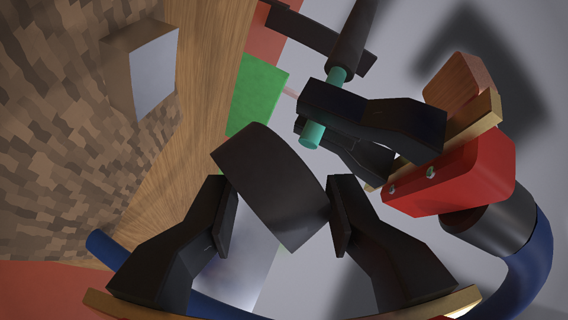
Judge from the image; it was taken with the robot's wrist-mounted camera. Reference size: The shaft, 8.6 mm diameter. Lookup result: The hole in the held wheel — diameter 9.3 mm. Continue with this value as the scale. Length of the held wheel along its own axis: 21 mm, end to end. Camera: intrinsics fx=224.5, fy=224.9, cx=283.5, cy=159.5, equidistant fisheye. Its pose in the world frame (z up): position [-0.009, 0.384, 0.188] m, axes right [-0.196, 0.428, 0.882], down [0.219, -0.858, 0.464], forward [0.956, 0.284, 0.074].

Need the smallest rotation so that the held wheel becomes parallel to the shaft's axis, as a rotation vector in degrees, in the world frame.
[-25, 0, -4]

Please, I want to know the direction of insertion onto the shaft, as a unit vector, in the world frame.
[0.00, 1.00, -0.02]

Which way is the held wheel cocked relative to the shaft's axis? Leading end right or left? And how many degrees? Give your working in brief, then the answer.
Leading end at (289, 171)
20 mm back along its center line: (251, 203)
If it were straight, that would be at (269, 216)
The difference has a component of 21.6 px left
At about 2.55 px/mm, that's 21.6 / 2.55 = 8.5 mm
Its rear end leans asin(8.5 / 20) = 25° that way, so its leading end points right
Answer: 25° right

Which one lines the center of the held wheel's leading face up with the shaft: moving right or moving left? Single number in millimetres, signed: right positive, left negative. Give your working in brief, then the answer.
Leading end at (289, 171), shaft at (307, 144)
Gap along the axis ≈ 13.6 mm
Pushed straight on, it lands at (302, 143)
Its miss has a component of 4.7 px left
Scale that way ≈ 2.37 px/mm
Offset = 4.7 / 2.37 = 2.0 mm
Answer: 2.0

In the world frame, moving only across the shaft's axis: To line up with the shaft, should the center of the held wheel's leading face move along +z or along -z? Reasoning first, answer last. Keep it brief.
Move right ≈ 2.0 mm, along [-0.14, 0.02, 0.99]
Move farther from the camera ≈ -1.3 mm, along [0.99, 0.00, 0.14]
z: 2.0 × 0.99 + -1.3 × 0.14 = 1.8 mm
Answer: +z

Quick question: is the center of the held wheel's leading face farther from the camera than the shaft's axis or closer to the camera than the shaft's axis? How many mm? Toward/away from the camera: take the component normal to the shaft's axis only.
1.3 mm farther

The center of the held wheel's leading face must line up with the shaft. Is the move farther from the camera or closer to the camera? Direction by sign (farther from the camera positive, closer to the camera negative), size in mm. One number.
-1.3

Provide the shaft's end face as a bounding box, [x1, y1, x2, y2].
[298, 138, 317, 149]

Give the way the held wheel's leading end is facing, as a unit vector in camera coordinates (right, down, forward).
[0.76, -0.61, 0.22]

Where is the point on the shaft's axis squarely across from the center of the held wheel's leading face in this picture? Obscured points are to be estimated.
(294, 172)
